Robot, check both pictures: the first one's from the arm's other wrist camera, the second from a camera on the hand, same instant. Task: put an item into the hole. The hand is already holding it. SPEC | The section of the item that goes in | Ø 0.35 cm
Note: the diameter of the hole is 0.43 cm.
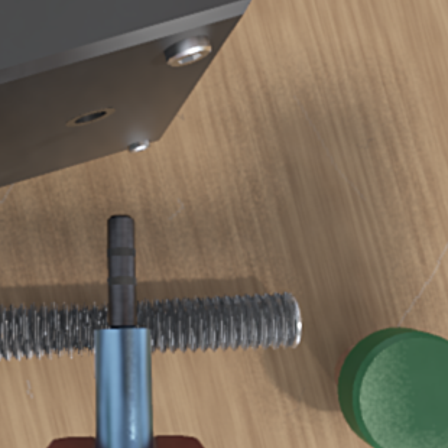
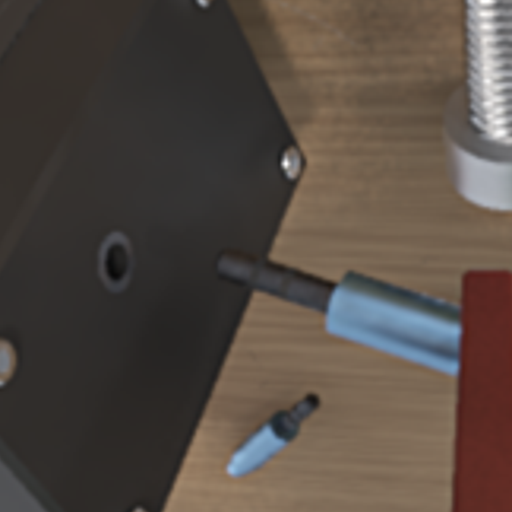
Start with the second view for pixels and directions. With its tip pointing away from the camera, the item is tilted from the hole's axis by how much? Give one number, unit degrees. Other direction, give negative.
-6
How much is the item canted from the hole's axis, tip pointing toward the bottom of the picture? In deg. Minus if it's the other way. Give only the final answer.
-18
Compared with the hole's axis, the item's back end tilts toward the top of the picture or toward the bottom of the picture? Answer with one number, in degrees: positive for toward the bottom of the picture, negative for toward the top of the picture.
18
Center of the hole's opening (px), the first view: [90, 117]
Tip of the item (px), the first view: [120, 216]
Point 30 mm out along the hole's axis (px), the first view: [160, 347]
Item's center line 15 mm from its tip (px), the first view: [122, 338]
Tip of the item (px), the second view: [221, 261]
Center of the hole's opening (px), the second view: [116, 262]
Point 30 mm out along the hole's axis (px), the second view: [368, 259]
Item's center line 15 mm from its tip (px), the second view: [350, 304]
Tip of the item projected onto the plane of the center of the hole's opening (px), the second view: [116, 262]
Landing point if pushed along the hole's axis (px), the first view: [90, 117]
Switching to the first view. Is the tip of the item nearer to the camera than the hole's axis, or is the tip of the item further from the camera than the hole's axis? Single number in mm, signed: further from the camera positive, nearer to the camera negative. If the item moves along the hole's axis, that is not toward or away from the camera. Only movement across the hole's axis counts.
0
